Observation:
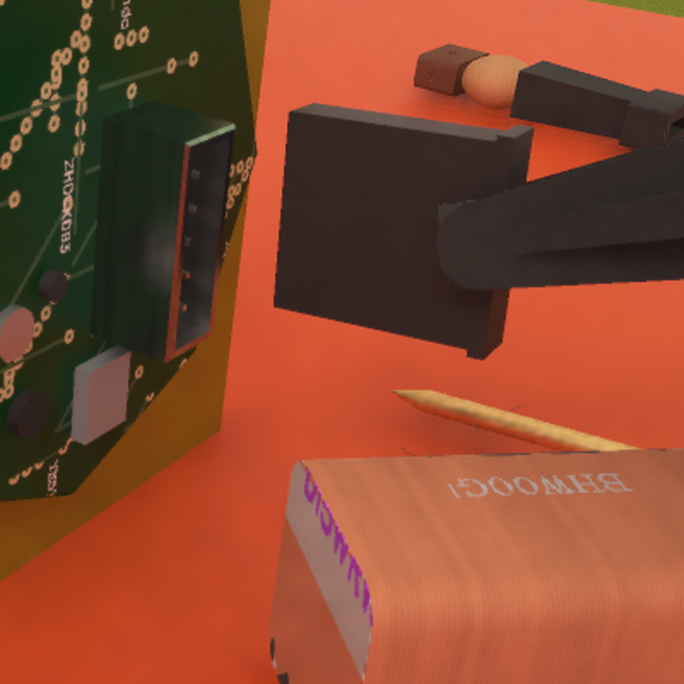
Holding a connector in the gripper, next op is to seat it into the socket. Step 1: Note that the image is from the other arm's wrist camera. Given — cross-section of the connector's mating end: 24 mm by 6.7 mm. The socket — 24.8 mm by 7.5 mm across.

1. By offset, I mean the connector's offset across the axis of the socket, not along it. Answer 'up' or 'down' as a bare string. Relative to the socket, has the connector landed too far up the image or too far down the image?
up
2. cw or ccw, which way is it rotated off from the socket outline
cw
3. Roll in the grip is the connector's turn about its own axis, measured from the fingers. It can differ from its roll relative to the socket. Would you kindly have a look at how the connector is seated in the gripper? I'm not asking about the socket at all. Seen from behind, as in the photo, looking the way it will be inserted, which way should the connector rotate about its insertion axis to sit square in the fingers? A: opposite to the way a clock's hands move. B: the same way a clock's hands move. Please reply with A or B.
B
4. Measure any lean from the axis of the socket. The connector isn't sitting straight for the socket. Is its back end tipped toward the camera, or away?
Away
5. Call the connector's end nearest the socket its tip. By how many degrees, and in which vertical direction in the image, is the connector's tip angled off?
6° down
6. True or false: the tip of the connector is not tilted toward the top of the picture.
True
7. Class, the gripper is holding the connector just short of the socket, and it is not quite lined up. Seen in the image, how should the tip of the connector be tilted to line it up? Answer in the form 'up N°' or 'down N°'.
up 6°
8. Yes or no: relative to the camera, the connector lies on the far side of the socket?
Yes
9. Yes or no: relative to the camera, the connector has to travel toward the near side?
Yes
